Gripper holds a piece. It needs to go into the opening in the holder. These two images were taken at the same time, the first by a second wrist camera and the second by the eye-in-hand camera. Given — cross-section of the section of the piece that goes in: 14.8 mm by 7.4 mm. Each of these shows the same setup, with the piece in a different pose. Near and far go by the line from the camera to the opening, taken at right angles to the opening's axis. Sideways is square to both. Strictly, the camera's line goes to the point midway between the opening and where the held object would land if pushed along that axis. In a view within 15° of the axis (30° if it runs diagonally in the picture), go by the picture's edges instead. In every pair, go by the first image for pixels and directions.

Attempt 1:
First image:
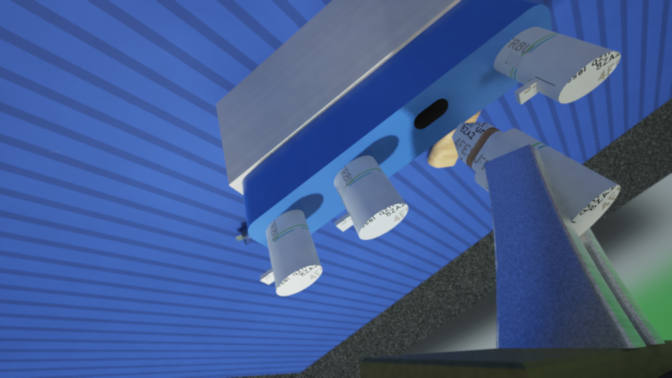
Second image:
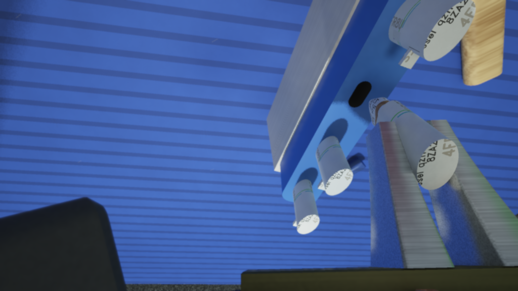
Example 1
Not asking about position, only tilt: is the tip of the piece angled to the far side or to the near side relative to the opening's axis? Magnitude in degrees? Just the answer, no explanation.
1.4° to the near side
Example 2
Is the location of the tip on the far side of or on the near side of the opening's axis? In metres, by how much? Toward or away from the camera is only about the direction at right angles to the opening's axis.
0.0006 m to the far side
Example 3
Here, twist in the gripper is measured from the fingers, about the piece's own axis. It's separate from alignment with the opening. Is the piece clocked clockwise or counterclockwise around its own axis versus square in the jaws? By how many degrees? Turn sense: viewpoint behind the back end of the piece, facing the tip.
13.2° counterclockwise
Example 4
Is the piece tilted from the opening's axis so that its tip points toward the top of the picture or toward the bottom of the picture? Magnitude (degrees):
4.0° down
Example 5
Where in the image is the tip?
(458, 131)

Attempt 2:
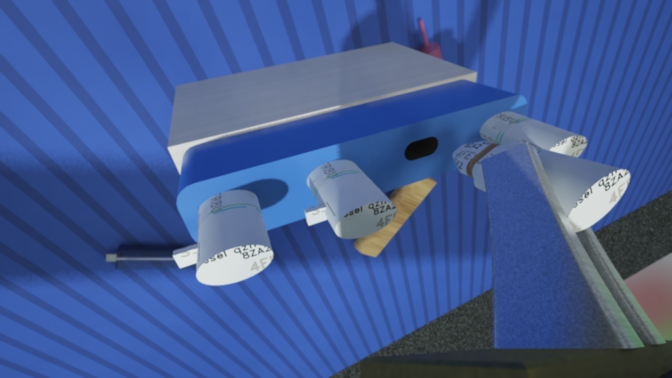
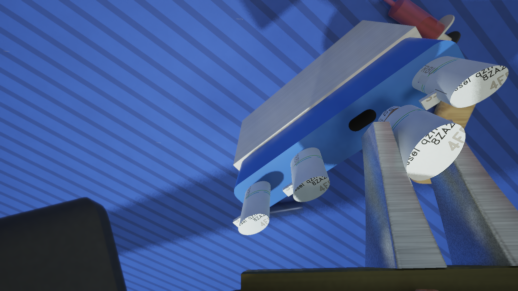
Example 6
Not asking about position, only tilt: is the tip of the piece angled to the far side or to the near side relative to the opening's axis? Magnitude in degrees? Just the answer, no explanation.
5.6° to the far side
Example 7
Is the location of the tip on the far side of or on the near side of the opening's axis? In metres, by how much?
0.0058 m to the far side
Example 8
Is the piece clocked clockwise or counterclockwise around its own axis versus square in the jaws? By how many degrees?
27.3° clockwise
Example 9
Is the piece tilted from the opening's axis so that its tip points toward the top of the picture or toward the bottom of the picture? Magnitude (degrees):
6.8° down
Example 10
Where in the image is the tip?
(459, 151)
